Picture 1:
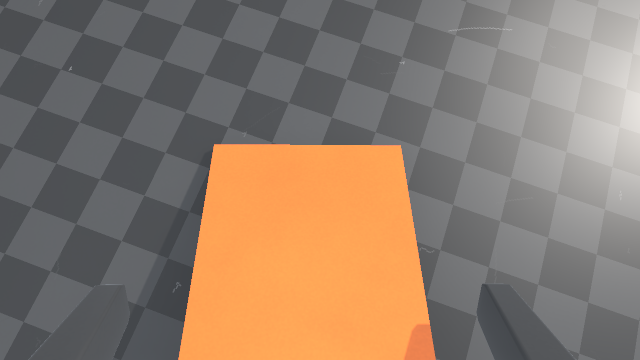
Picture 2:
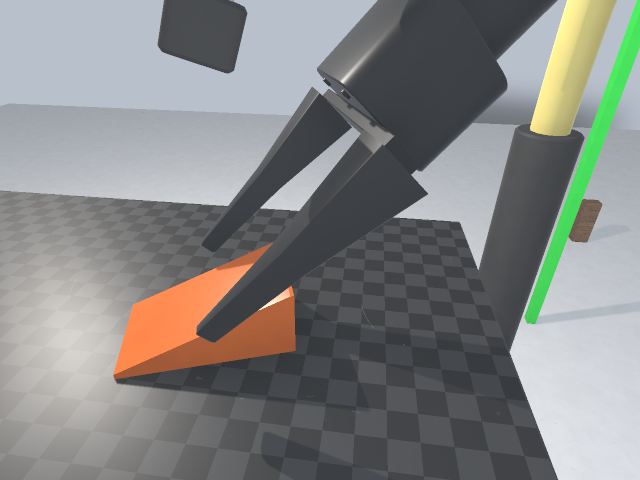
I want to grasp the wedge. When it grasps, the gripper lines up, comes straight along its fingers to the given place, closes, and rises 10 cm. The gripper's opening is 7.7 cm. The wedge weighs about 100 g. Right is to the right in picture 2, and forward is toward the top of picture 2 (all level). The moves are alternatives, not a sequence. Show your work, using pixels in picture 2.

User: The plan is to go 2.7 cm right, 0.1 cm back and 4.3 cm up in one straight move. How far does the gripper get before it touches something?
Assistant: Path of the gripper's tip: (205, 284) to (248, 216)
Height above the table: 3.3 cm to 7.6 cm
Nothing is in the way.
Answer: All the way

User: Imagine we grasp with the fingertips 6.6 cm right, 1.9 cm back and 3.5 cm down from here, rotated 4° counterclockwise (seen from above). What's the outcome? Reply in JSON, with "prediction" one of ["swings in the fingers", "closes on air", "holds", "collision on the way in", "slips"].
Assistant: Open fingertips: (305, 313) and (346, 415)
Their height above the table: -0.3 cm
Way in: a finger hits the table at (363, 408).
Answer: {"prediction": "collision on the way in"}
